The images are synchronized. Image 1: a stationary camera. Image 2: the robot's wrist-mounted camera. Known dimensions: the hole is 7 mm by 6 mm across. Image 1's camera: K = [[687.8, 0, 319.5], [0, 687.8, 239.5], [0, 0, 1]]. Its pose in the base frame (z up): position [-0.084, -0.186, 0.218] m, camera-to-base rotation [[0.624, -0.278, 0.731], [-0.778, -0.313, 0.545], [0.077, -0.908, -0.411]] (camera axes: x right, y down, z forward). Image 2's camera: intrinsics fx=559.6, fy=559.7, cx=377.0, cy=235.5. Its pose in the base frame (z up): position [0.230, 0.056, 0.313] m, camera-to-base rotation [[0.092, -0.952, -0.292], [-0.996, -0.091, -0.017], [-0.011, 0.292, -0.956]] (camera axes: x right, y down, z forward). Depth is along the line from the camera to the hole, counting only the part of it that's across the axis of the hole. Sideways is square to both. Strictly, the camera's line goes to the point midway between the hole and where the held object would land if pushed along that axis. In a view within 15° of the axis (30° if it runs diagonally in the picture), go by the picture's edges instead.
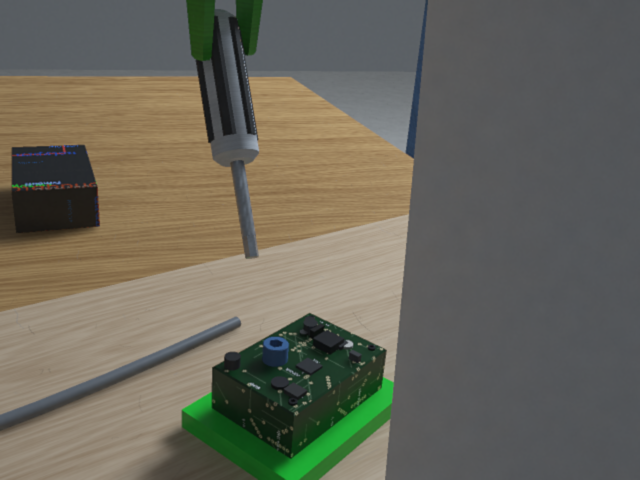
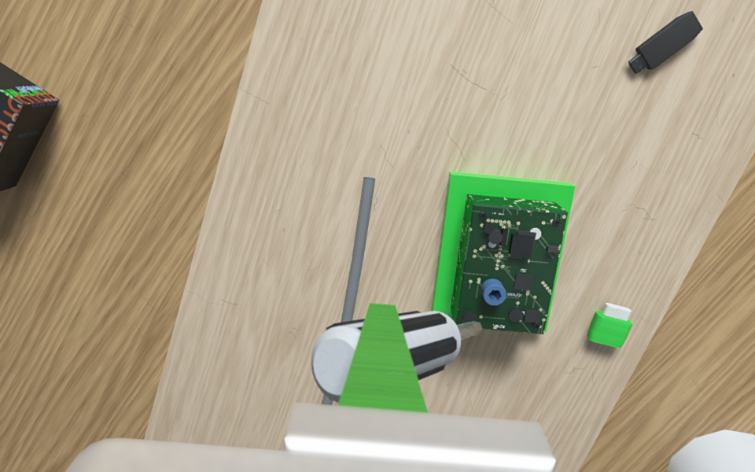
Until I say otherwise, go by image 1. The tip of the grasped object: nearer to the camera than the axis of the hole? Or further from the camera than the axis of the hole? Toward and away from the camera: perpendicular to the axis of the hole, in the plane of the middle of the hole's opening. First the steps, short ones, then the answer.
Image 1: tip at (252, 258), hole at (275, 343)
Image 2: tip at (476, 327), hole at (495, 295)
Let g be the gap along the axis, d the offset away from image 1's camera, and s the offset to the right in image 1
s ≈ -12.6 mm
In image 1 it looks 37.2 mm out along the axis: 0.84 g + 0.55 d + 0.01 s = 37.2
In image 2 it looks 9.7 mm out along the axis: 0.43 g - 0.89 d - 0.15 s = 9.7
Solving: g = 38.1 mm, d = 9.6 mm
Final answer: Further

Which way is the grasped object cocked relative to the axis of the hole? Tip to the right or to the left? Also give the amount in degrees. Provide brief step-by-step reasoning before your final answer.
Tip at (252, 258)
50 mm back along its center line: (235, 150)
If it were straight, that would be at (256, 150)
The difference has a component of 23.7 px to the left
At about 2.3 px/mm, that's 23.7 / 2.3 = 10.3 mm
Its rear end leans asin(10.3 / 50) = 12° that way, so its tip points to the right
Final answer: 12° right

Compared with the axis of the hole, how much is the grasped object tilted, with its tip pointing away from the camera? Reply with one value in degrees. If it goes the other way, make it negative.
-33

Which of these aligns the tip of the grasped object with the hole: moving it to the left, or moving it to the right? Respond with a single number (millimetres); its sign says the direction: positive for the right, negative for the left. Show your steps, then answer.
Tip at (252, 258), hole at (275, 343)
Gap along the axis ≈ 38.2 mm
Pushed straight in, it lands at (249, 330)
Its miss has a component of 27.1 px to the left
Scale that way ≈ 2.16 px/mm
Offset = 27.1 / 2.16 = 12.5 mm
Final answer: +12.5

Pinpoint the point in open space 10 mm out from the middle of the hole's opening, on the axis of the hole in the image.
(276, 324)

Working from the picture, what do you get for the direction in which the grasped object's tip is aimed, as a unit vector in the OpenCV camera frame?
[0.17, 0.98, -0.12]

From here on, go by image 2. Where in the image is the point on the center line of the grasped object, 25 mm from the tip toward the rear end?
(456, 333)

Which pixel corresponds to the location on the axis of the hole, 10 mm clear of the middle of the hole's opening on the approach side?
(498, 303)

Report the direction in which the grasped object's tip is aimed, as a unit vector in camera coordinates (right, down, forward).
[0.49, 0.05, 0.87]

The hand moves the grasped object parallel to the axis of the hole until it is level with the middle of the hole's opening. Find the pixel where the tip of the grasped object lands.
(464, 294)
